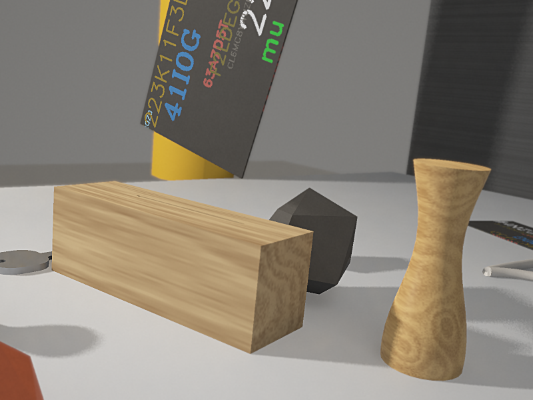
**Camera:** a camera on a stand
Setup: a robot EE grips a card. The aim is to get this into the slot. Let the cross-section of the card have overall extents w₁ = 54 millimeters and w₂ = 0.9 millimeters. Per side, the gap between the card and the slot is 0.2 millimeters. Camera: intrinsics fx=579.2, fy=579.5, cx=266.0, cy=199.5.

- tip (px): x=188, y=149
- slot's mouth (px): x=187, y=208
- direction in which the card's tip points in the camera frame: [-0.30, 0.90, 0.31]
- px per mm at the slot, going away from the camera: 0.6
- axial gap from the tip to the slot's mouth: 22.3 mm
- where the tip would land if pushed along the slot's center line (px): x=184, y=208
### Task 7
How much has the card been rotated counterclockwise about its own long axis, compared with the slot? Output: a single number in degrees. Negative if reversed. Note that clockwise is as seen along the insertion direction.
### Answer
0
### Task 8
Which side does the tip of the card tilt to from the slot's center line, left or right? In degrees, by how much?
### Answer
left, 11°
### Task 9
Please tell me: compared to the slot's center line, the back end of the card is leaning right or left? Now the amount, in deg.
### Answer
right, 11°
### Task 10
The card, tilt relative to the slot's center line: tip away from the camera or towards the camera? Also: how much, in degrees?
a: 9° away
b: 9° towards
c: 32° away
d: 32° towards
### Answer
a
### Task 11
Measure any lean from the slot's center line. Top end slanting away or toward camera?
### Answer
toward
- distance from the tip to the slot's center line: 1.2 mm
